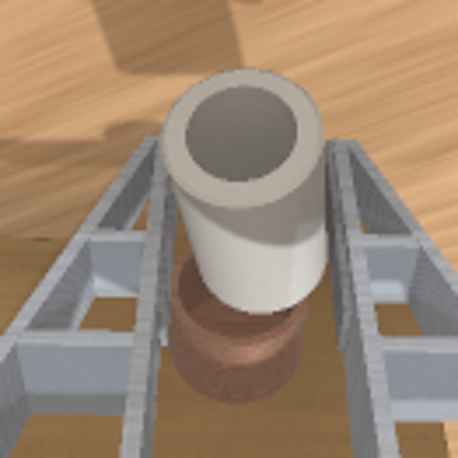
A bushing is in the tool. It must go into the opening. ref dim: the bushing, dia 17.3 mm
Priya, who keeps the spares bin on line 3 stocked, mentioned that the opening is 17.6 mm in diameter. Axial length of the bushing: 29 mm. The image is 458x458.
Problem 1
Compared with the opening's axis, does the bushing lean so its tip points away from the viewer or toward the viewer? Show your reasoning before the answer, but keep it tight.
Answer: Tip at [261, 250]
20 mm back along its center line: [248, 175]
If it were straight, that would be at [269, 139]
The difference has a component of 32.4 px toward the viewer
At about 6.0 px/mm, that's 32.4 / 6.0 = 5.4 mm
Its rear end leans asin(5.4 / 20) = 16° that way, so its tip points away from the viewer
Answer: Away
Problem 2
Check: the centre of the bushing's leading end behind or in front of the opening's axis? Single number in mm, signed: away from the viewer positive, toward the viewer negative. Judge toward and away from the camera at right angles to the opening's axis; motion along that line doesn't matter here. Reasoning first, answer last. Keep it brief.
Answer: Tip at [261, 250], opening at [238, 285]
Gap along the axis ≈ 12.9 mm
Pushed straight in, it lands at [257, 309]
Its miss has a component of 22.4 px toward the viewer
Scale that way ≈ 5.71 px/mm
Offset = 22.4 / 5.71 = 3.9 mm
Answer: -3.9
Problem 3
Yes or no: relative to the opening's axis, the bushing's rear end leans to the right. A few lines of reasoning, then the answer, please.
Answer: Tip at [261, 250]
20 mm back along its center line: [248, 175]
If it were straight, that would be at [269, 139]
The difference has a component of 18.6 px to the left
At about 8.62 px/mm, that's 18.6 / 8.62 = 2.2 mm
Its rear end leans asin(2.2 / 20) = 6° that way, so its tip points to the right
Answer: No
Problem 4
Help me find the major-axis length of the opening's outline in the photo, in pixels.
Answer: 121 px
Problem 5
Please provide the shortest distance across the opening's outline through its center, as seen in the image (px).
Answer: 98 px
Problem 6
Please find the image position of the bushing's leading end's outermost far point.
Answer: [262, 192]
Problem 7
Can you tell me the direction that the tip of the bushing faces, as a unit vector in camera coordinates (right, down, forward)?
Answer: [0.11, 0.57, 0.81]
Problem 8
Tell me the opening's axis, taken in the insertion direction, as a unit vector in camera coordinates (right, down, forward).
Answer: [-0.02, 0.77, 0.64]
